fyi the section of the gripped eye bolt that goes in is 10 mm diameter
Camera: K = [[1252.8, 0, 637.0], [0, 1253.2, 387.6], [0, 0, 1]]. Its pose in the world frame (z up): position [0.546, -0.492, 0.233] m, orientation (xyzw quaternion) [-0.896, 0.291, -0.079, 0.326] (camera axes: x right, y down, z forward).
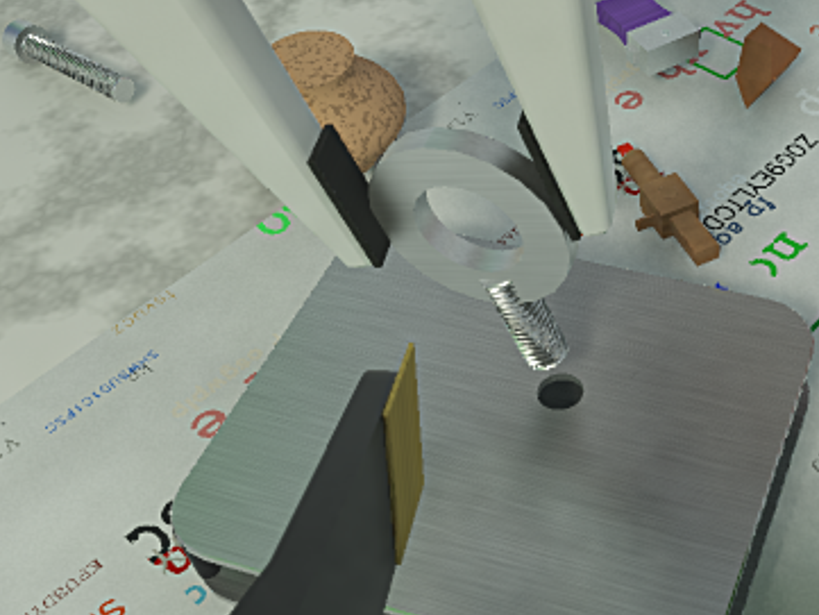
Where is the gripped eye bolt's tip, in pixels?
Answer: (547, 354)
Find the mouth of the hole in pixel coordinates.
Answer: (560, 391)
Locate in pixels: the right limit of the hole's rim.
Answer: (583, 387)
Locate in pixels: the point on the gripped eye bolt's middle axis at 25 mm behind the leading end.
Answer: (503, 273)
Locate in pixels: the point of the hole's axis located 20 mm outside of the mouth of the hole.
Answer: (551, 330)
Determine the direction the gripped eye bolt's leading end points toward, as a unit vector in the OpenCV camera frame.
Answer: [0.30, 0.63, 0.71]
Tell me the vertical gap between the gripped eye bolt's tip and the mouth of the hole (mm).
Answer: 9.2
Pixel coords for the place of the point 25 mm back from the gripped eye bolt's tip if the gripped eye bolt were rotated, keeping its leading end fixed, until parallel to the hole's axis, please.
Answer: (534, 272)
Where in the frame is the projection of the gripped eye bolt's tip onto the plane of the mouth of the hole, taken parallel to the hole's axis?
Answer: (552, 381)
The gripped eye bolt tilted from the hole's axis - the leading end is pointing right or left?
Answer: Right
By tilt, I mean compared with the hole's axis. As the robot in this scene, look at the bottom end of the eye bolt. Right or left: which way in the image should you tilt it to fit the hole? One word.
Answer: left
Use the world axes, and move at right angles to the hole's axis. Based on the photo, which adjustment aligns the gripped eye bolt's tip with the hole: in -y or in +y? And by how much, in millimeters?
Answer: 3.5 mm -y
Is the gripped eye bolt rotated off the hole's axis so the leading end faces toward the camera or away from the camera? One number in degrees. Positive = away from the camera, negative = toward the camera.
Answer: -4.7
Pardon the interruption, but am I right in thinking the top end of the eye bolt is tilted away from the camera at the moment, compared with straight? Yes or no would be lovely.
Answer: Yes
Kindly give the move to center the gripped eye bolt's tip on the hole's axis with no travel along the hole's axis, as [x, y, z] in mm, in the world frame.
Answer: [-0.1, -3.5, 0.0]
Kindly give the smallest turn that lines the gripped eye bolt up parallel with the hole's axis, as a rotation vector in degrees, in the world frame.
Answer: [10, 11, 0]
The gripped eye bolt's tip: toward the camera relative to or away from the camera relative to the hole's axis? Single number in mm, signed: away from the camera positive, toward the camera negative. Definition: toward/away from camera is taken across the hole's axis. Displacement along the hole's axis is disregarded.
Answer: 3.2
